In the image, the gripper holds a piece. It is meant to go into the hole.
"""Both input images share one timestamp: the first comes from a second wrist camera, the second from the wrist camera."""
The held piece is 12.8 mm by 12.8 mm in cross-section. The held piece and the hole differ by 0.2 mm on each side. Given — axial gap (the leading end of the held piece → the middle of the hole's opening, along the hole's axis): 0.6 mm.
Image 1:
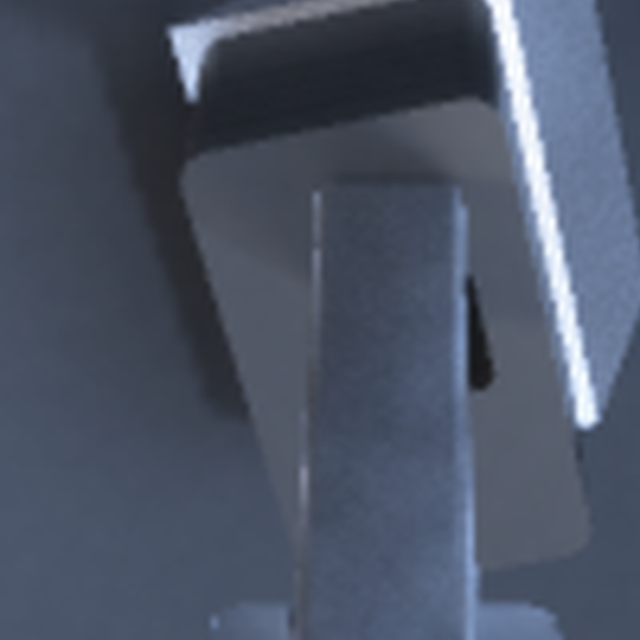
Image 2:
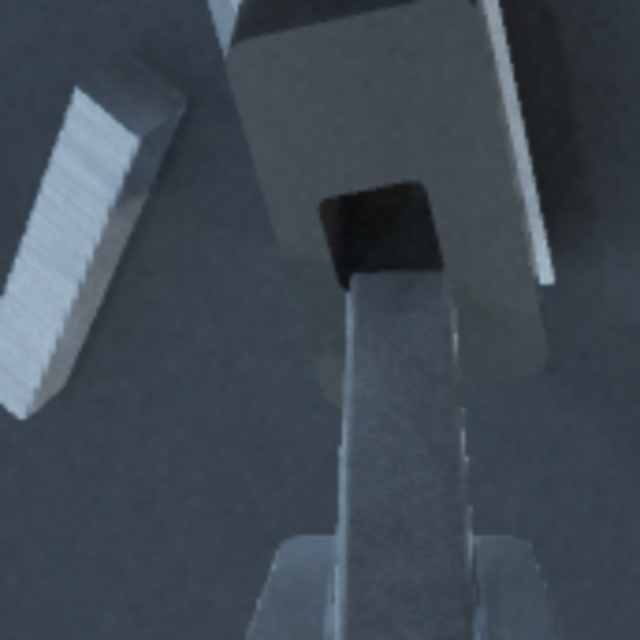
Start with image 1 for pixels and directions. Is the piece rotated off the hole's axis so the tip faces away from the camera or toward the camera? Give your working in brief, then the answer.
If it were straight, the piece would be seen about 29° from end-on
It's seen about 33° from end-on
Its back end leans 33 - 29 = 4° away from the camera, so its tip points toward the camera
Answer: toward
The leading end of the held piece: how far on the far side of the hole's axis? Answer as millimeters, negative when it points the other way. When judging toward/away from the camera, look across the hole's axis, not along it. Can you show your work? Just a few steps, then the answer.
Image 1: tip at [390, 241], hole at [414, 342]
Image 2: tip at [401, 318], hole at [381, 237]
Let g be the gap along the axis, d the offset away from image 1's camera, and s the offset to the right in image 1
s ≈ -2.1 mm
In image 1 it looks -9.1 mm out along the axis: 0.52 g + 0.85 d + 0.01 s = -9.1
In image 2 it looks 10.0 mm out along the axis: 0.47 g - 0.88 d + 0.04 s = 10.0
Solving: g = 0.7 mm, d = -11.1 mm
Answer: -11.1
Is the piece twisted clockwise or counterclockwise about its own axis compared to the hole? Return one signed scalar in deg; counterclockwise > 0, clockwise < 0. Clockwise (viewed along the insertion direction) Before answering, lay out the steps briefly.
Across its tip, its midline runs from [319, 241] to [460, 242]
Matched to the hole, that would run from [321, 254] to [459, 228]
So it's rolled about 13° clockwise
Answer: -13
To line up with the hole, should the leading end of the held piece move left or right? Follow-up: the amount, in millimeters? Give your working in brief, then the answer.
Tip at [390, 241], hole at [414, 342]
Gap along the axis ≈ 0.6 mm
Pushed straight in, it lands at [390, 238]
Its miss has a component of 23.3 px left
Scale that way ≈ 10.84 px/mm
Offset = 23.3 / 10.84 = 2.1 mm
Answer: 2.1 mm right
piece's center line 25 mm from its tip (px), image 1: [388, 408]
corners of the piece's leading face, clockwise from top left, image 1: [318, 180], [462, 181], [459, 300], [320, 300]
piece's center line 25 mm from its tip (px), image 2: [402, 420]
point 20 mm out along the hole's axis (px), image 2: [379, 323]
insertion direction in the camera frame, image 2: [0.00, -0.56, 0.83]
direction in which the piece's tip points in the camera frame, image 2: [-0.01, -0.51, 0.86]
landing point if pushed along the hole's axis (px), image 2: [401, 316]
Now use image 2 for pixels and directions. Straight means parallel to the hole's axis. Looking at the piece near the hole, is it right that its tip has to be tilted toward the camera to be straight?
Yes
